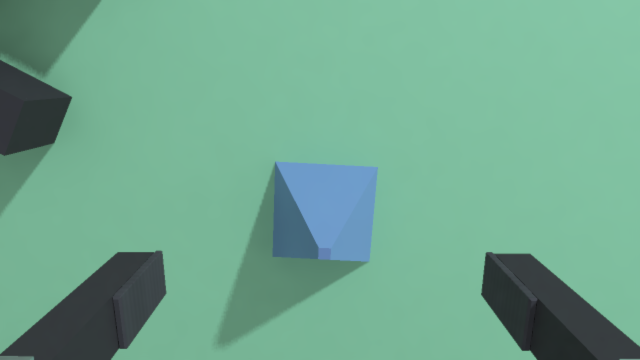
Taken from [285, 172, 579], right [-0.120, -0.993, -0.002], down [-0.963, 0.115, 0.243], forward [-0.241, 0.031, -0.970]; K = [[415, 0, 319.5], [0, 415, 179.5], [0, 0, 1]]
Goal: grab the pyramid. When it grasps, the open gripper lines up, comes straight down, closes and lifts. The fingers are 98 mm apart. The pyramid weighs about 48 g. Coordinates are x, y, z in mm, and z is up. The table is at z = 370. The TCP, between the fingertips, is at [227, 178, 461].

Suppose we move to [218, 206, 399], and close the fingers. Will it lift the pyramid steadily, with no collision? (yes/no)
yes

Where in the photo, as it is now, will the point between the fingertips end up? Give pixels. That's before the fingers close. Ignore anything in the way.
[263, 233]

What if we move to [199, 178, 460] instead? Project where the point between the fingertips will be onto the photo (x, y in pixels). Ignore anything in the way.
[333, 346]

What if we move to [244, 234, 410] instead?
[186, 193]

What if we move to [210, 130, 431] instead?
[453, 262]

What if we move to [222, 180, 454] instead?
[320, 276]

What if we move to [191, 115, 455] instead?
[518, 339]

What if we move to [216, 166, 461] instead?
[365, 299]

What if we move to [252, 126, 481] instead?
[522, 191]
